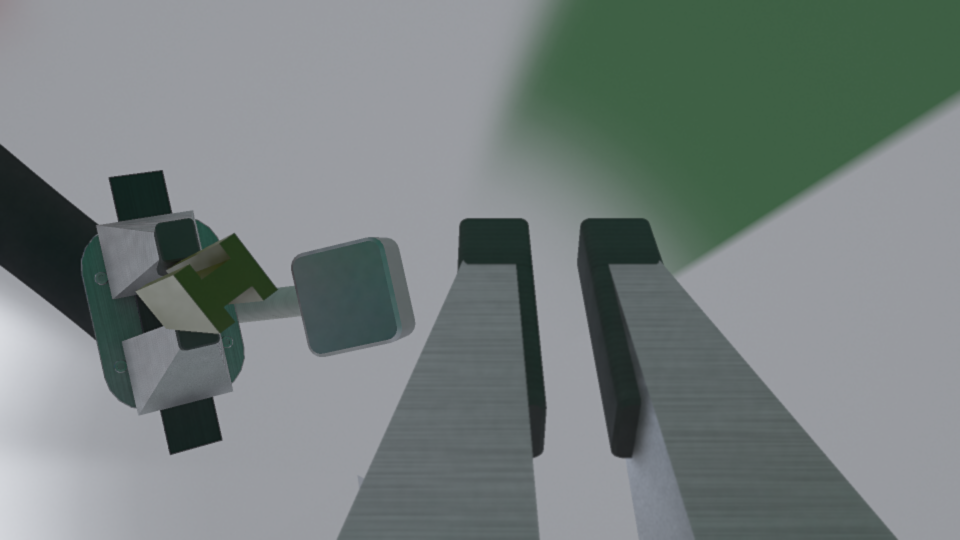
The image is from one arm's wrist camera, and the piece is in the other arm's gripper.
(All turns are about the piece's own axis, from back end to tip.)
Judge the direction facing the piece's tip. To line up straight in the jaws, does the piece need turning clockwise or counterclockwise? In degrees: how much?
26° clockwise

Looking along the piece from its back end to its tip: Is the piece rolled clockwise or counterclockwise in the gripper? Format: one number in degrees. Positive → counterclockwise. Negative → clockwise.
-26

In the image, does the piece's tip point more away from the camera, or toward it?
Toward
